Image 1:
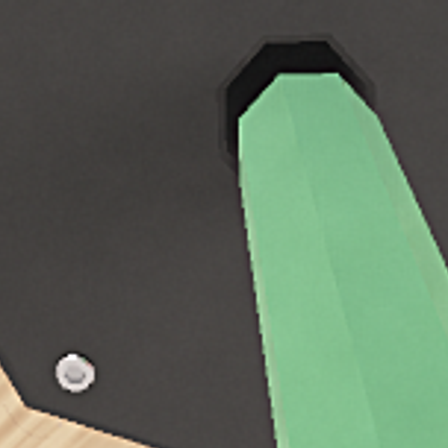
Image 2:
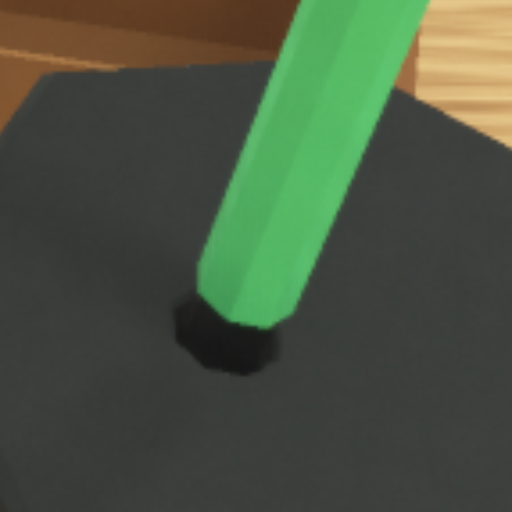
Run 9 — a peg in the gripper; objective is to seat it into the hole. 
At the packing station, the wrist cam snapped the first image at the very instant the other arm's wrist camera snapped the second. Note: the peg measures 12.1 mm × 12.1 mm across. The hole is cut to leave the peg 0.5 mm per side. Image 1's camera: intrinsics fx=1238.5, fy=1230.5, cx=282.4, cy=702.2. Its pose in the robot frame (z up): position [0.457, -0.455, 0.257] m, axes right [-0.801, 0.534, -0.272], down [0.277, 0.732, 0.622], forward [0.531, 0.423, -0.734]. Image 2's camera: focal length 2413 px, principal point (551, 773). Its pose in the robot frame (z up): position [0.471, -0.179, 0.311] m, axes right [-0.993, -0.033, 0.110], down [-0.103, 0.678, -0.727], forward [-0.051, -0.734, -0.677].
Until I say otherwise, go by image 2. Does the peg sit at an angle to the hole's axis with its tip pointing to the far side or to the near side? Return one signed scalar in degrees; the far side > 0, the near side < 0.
0.0
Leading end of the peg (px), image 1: (307, 148)
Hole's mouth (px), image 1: (296, 121)
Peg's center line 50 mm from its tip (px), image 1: (382, 408)
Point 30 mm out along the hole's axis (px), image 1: (328, 234)
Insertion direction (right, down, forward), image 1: [-0.07, -0.64, 0.76]
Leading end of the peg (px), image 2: (245, 288)
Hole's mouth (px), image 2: (226, 330)
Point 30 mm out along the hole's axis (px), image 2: (295, 162)
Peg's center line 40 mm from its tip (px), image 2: (344, 49)
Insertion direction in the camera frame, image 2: [-0.38, 0.53, 0.76]
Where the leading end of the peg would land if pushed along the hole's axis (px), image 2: (227, 332)
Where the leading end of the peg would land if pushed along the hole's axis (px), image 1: (300, 122)
